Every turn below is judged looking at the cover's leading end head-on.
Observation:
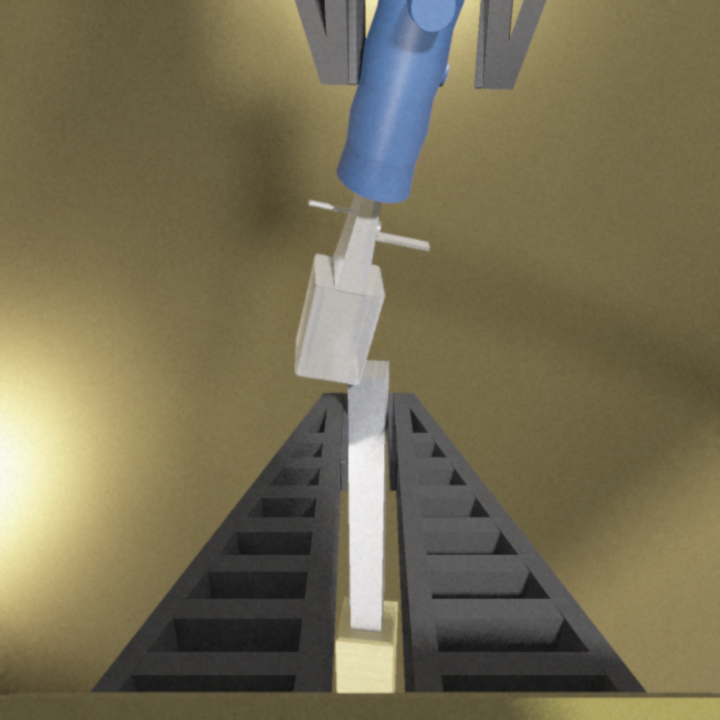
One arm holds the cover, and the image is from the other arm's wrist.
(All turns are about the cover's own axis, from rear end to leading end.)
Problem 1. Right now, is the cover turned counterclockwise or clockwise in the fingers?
Clockwise
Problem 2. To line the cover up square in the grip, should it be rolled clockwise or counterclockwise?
Counterclockwise
